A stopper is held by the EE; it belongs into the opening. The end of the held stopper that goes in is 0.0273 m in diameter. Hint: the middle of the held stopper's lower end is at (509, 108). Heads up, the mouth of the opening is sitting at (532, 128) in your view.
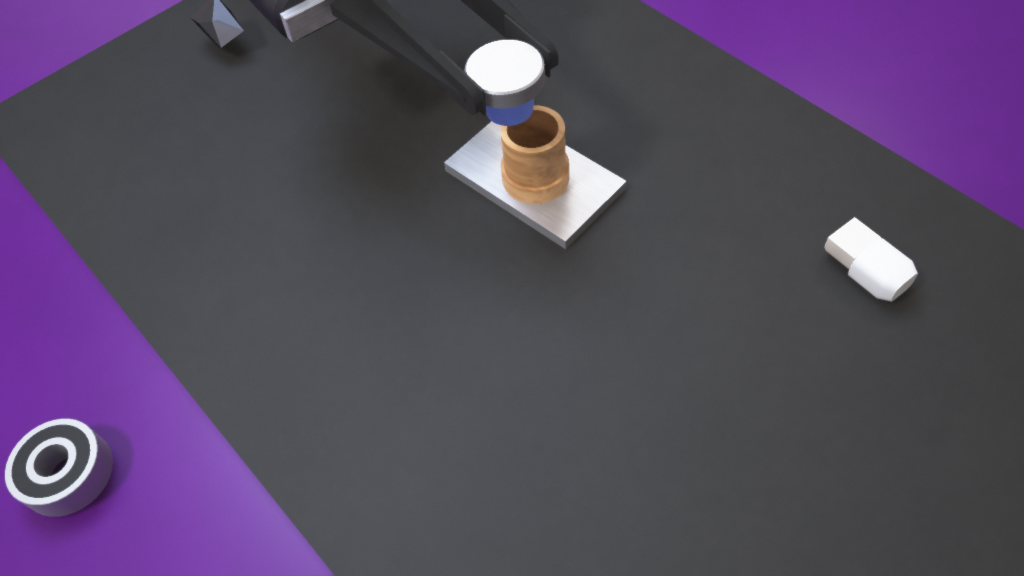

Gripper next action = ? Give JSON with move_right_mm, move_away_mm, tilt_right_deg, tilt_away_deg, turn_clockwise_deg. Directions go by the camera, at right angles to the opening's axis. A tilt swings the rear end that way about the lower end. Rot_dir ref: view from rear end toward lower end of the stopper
{"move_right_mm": 10.9, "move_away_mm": 9.4, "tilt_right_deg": 2, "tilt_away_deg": -1, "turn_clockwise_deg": 0}
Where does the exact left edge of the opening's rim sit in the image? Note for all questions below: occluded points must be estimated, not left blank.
(506, 130)
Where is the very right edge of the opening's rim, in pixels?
(558, 126)
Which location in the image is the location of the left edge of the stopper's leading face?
(486, 111)
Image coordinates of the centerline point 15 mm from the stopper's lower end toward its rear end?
(506, 86)
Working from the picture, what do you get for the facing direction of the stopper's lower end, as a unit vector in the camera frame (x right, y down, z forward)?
[0.09, 0.56, 0.82]
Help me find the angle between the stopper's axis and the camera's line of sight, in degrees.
46.4
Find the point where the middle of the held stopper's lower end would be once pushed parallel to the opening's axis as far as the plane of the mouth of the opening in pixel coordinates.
(513, 143)
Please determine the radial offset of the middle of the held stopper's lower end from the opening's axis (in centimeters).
1.44
